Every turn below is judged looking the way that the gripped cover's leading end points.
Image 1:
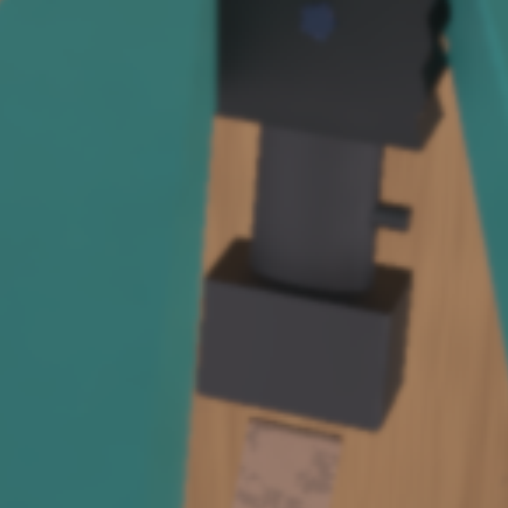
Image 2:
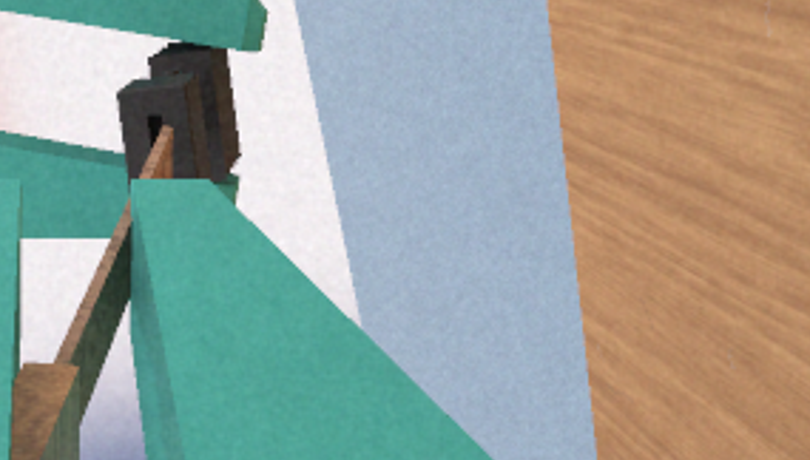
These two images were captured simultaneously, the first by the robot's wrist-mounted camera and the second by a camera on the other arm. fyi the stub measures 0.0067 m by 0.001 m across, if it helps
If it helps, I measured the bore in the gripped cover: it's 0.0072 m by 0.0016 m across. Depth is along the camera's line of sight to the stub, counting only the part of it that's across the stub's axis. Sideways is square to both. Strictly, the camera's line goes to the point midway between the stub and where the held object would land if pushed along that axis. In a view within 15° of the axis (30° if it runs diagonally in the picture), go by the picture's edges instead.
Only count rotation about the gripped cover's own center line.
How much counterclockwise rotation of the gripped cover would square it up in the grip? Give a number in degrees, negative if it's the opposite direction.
16
